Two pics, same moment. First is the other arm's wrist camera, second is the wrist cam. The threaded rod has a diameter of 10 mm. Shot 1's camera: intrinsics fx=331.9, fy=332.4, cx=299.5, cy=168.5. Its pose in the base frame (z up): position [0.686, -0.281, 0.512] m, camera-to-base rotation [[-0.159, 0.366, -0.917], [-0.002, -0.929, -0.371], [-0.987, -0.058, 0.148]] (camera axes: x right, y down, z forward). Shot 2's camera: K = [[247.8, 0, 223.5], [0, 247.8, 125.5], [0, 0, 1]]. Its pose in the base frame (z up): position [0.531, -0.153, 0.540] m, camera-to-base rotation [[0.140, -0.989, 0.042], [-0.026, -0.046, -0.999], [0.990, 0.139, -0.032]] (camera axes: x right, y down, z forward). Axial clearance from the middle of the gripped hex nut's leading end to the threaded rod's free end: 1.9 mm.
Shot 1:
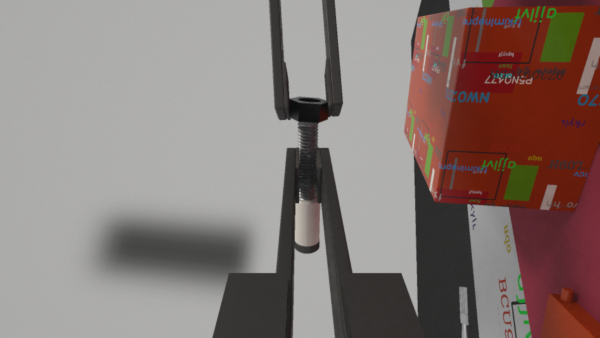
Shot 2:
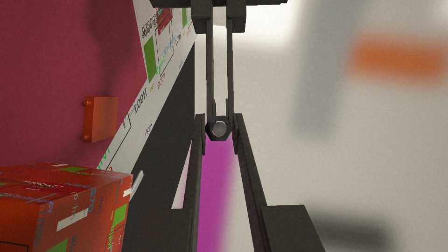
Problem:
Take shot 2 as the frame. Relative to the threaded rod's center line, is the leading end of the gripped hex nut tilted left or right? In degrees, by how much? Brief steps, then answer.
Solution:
Leading end at (219, 128)
10 mm back along its center line: (217, 128)
If it were straight, that would be at (218, 128)
The difference has a component of 1.1 px left
At about 1.6 px/mm, that's 1.1 / 1.6 = 0.7 mm
Its back end leans asin(0.7 / 10) = 4° that way, so its leading end points right
=> Right, 4 degrees

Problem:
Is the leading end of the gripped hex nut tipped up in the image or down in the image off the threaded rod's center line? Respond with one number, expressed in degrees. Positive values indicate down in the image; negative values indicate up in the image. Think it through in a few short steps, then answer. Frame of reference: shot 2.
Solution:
Leading end at (219, 128)
10 mm back along its center line: (217, 128)
If it were straight, that would be at (218, 128)
The difference has a component of 0.1 px down in the image
At about 1.6 px/mm, that's 0.1 / 1.6 = 0.1 mm
Its back end leans asin(0.1 / 10) = 1° that way, so its leading end points up in the image
=> -1
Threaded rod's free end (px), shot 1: (308, 122)
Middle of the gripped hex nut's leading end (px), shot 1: (308, 118)
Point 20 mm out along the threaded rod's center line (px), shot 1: (308, 78)
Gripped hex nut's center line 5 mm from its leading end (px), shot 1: (308, 107)
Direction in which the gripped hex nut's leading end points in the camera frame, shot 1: [-0.07, 0.93, 0.37]
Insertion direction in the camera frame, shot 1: [0.00, 0.93, 0.37]
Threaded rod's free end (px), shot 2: (219, 128)
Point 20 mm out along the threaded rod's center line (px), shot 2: (218, 127)
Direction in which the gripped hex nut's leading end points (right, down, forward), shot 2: [0.10, 0.04, 0.99]
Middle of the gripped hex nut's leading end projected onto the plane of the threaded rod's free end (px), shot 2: (219, 128)
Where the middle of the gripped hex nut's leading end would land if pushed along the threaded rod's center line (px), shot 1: (308, 122)
